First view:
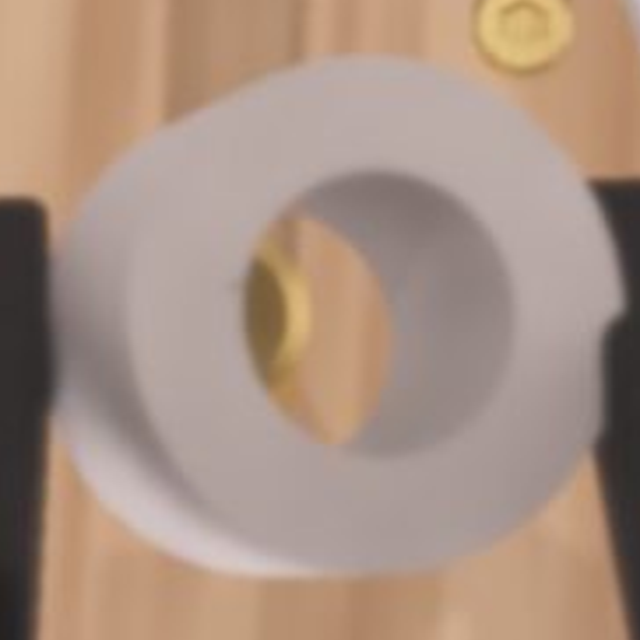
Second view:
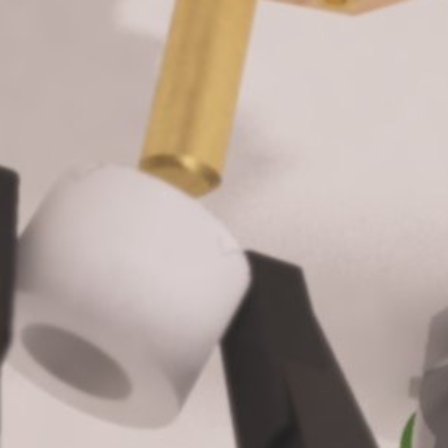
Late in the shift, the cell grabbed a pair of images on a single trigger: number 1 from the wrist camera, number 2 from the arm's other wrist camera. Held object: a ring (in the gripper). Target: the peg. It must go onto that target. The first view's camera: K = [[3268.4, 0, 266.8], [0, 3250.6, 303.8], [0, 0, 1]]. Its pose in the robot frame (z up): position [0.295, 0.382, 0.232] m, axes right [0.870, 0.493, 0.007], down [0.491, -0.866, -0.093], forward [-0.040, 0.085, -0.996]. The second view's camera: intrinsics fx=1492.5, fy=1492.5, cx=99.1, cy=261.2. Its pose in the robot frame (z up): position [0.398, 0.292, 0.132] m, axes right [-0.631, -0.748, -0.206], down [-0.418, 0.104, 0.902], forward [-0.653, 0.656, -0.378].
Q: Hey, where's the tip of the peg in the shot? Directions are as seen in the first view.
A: [219, 315]

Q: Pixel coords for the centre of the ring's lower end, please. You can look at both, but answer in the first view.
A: [267, 339]

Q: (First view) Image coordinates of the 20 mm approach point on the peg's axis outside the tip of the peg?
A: [216, 277]

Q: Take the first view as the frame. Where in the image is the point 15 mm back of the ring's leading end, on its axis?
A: [363, 317]

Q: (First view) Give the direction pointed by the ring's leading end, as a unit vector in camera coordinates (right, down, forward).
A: [-0.30, 0.08, 0.95]

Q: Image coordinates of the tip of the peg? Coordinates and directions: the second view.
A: [177, 183]

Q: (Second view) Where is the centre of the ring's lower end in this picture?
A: [150, 235]

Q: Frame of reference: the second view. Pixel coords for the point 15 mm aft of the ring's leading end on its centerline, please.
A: [86, 344]

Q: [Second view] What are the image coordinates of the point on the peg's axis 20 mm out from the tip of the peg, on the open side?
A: [143, 346]

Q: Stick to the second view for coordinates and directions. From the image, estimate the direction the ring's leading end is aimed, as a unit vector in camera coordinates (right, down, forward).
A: [0.46, -0.77, 0.44]

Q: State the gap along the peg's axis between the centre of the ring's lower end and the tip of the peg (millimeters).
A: 8.1 mm

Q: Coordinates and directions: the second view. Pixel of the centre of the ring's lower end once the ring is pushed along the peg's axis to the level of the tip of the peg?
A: [164, 169]

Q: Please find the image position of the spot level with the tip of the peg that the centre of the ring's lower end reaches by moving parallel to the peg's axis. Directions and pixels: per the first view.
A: [266, 352]

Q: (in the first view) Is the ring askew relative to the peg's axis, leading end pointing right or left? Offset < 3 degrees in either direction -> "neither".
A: left

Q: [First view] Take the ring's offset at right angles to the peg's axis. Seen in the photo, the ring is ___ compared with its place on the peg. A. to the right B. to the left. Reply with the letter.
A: A

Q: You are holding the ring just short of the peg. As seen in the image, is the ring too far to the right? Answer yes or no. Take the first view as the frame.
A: Yes

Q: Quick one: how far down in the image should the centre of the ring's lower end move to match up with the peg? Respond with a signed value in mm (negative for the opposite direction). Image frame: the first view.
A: -2.0

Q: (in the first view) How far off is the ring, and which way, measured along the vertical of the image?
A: 2.0 mm toward the bottom
